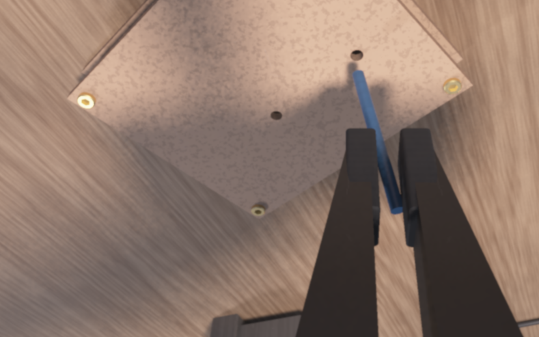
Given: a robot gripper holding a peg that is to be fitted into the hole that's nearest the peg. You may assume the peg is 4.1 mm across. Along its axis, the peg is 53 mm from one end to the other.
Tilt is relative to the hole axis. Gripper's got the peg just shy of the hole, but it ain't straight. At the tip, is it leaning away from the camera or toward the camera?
Toward
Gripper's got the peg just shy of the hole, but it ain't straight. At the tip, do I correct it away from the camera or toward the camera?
Away
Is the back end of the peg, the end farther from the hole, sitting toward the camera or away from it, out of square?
Away from it
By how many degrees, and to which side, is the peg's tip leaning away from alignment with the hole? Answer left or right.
7 degrees, left
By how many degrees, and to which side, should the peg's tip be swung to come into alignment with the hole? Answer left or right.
7 degrees, right
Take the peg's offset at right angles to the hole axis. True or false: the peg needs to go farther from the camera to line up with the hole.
False
